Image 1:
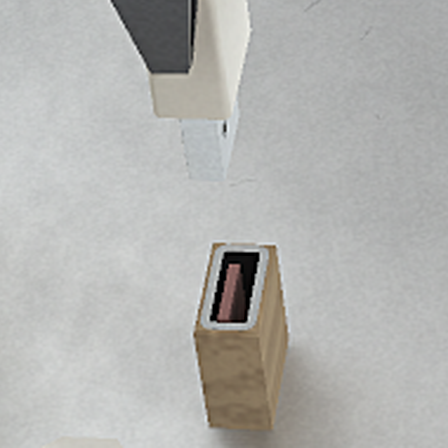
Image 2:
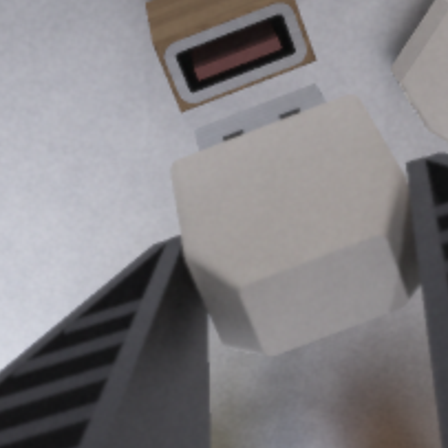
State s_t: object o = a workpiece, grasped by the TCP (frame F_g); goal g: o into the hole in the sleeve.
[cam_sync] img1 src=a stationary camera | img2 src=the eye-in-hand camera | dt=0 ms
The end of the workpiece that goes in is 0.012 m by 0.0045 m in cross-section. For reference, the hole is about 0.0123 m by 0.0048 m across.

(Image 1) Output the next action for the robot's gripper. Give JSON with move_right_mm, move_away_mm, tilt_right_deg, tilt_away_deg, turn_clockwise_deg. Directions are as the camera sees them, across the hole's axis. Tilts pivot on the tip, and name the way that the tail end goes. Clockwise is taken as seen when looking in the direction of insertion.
{"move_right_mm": -0.1, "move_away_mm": 0.0, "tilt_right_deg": 0, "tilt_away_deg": 0, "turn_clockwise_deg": 0}
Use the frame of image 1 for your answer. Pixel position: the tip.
(214, 147)
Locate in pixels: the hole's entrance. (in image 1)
(235, 287)
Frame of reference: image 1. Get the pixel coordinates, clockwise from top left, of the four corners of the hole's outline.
(223, 251), (260, 252), (246, 324), (208, 322)
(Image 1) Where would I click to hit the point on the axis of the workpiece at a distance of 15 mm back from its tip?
(200, 55)
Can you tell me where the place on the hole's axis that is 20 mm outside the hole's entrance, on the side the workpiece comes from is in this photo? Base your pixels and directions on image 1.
(217, 173)
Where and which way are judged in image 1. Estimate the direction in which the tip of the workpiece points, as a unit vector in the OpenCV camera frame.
[0.12, 0.82, 0.57]
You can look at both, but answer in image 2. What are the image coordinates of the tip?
(262, 127)
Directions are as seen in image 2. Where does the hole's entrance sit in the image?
(236, 53)
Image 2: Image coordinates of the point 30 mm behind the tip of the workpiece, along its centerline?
(312, 263)
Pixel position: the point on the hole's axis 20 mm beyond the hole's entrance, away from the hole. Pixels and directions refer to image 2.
(257, 113)
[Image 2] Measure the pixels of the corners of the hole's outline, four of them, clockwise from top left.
(174, 53), (282, 12), (297, 53), (190, 94)
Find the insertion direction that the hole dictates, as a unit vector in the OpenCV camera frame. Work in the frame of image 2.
[-0.13, -0.43, 0.90]
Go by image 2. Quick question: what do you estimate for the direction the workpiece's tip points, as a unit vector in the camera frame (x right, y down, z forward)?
[-0.13, -0.43, 0.90]
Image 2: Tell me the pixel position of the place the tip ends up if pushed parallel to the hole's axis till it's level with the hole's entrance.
(235, 52)
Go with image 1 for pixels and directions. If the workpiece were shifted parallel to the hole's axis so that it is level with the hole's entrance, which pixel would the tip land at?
(235, 287)
